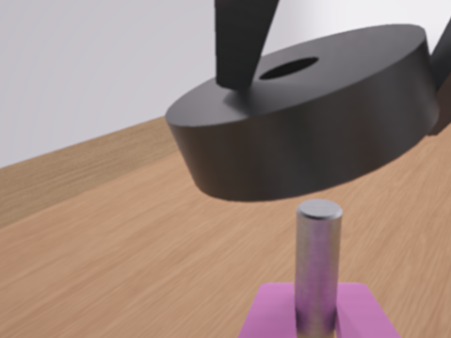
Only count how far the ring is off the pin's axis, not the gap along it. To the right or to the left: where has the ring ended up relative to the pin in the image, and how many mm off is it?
To the left, 2 mm
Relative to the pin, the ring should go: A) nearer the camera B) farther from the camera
B
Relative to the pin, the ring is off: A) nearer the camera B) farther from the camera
A
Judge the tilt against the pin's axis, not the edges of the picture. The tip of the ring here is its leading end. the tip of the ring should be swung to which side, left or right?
left
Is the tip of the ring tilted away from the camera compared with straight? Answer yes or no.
yes
